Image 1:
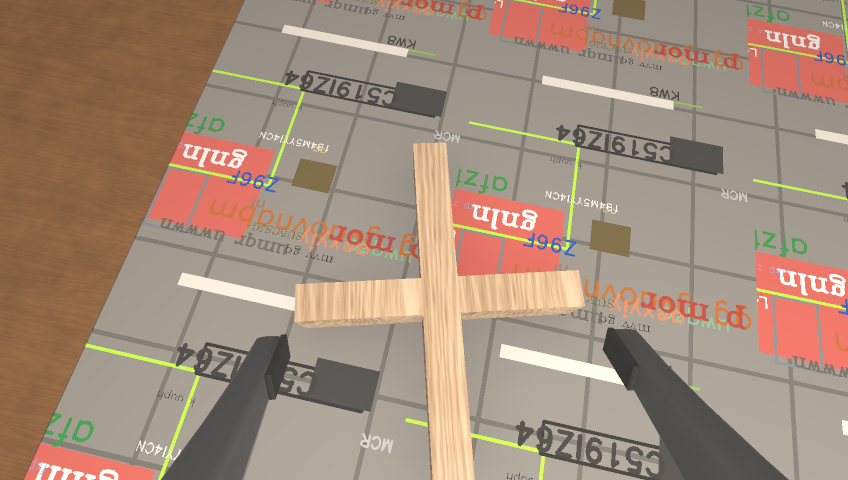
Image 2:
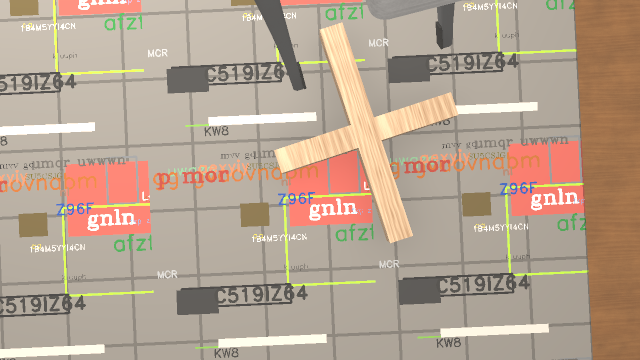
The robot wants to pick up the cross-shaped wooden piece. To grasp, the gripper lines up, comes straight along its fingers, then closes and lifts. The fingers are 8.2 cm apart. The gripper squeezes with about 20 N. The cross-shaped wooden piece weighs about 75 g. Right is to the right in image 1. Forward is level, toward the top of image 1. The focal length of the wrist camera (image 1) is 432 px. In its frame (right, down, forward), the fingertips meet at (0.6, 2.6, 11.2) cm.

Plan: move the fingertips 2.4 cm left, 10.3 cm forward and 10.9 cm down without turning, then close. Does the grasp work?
Yes.
